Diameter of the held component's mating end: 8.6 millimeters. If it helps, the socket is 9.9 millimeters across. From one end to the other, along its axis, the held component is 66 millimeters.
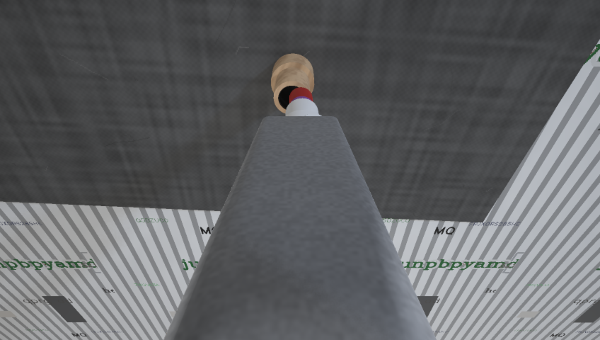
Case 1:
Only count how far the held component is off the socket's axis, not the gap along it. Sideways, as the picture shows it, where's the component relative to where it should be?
Too far right
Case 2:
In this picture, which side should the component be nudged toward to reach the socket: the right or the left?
It should be nudged toward the left.
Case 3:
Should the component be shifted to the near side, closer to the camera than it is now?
No
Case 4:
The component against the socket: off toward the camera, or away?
toward the camera
